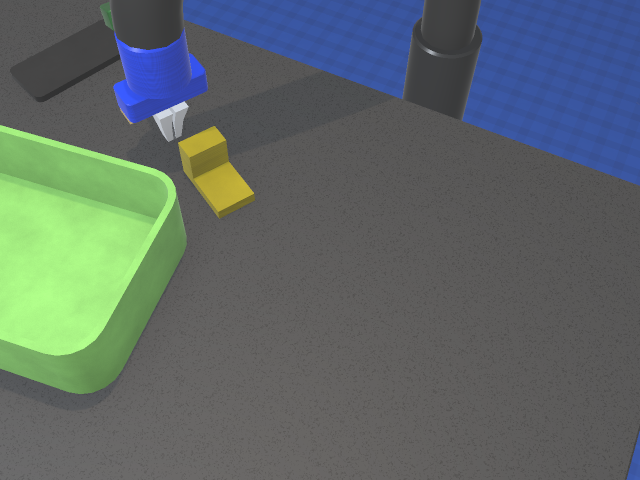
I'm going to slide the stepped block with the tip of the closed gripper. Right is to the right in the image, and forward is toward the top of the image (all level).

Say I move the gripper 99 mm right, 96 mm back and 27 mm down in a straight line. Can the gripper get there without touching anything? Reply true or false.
false
